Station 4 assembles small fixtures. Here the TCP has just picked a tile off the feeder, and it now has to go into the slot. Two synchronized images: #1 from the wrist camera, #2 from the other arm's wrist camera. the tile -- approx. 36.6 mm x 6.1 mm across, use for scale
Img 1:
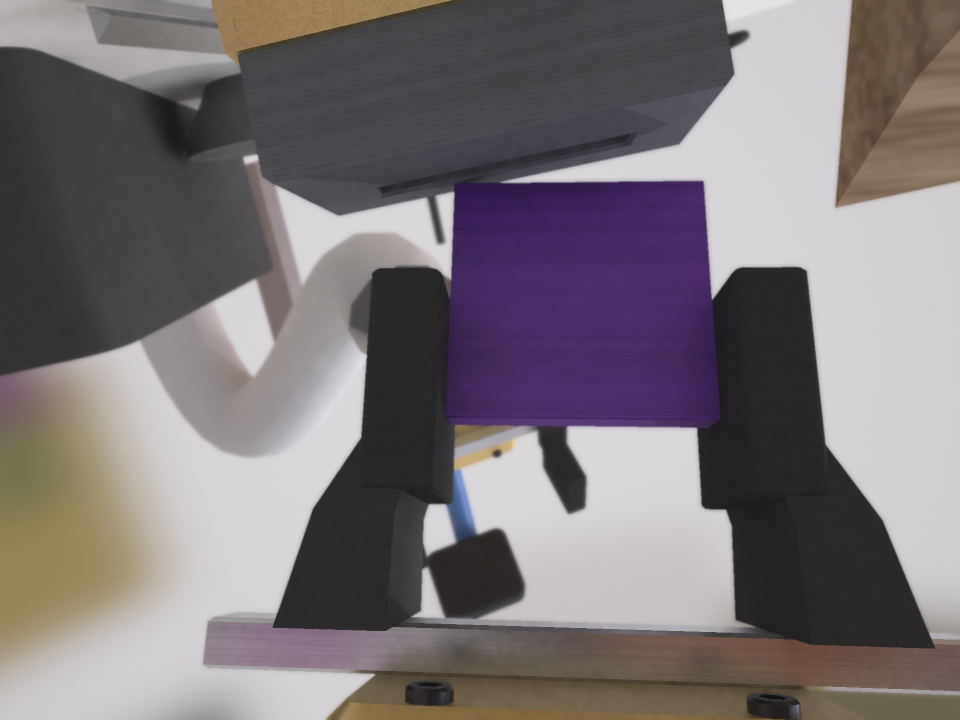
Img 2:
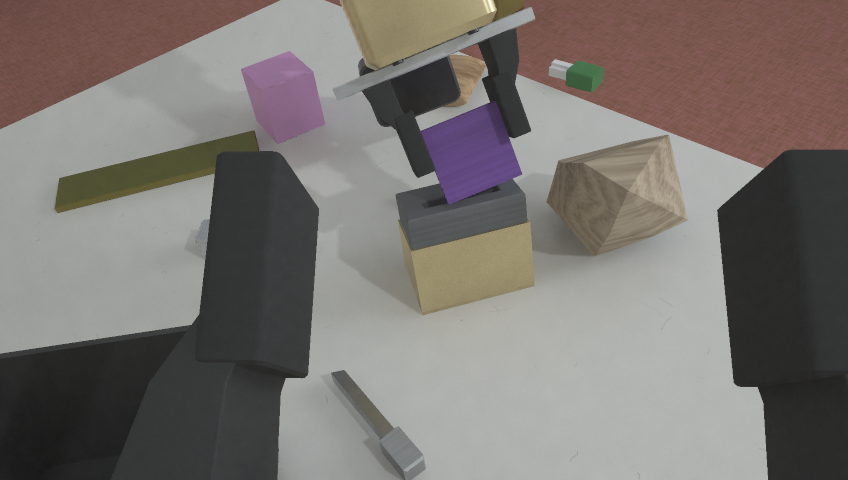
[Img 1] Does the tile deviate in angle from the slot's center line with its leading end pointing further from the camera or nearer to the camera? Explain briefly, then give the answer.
If it were straight, the tile would be seen about 81° from end-on
It's seen about 61° from end-on
Its tail end leans 81 - 61 = 20° nearer to the camera, so its leading end points further from the camera
=> further
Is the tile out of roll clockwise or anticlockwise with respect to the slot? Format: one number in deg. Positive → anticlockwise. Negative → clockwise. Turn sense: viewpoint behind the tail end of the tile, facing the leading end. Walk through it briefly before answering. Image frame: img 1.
Across its leading end, its midline runs from (456, 192) to (699, 189)
Matched to the slot, that would run from (457, 195) to (700, 186)
So it's rolled about 3° clockwise
=> -3
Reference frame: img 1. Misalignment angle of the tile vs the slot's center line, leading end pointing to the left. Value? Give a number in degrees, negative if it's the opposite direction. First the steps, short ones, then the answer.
Leading end at (576, 191)
30 mm back along its center line: (579, 383)
If it were straight, that would be at (611, 384)
The difference has a component of 33.2 px to the left
At about 6.88 px/mm, that's 33.2 / 6.88 = 4.8 mm
Its tail end leans asin(4.8 / 30) = 9° that way, so its leading end points to the right
=> -9
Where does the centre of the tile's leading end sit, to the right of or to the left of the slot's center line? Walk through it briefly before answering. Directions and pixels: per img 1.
Leading end at (576, 191), slot at (501, 167)
Gap along the axis ≈ 4.4 mm
Pushed straight in, it lands at (570, 162)
Its miss has a component of 69.0 px to the right
Scale that way ≈ 6.84 px/mm
Offset = 69.0 / 6.84 = 10.1 mm
=> right
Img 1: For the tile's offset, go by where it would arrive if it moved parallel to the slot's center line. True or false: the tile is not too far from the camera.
False
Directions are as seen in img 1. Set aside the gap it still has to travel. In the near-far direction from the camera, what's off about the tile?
It's too far from the camera.
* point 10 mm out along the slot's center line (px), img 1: (514, 235)
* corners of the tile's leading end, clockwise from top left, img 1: (454, 182), (703, 179), (694, 199), (458, 201)
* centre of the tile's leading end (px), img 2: (484, 188)
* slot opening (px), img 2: (460, 196)
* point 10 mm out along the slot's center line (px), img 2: (458, 177)
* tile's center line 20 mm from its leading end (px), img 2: (469, 148)
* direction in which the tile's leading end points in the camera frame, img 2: [0.37, 0.90, 0.24]
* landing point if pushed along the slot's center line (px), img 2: (485, 197)
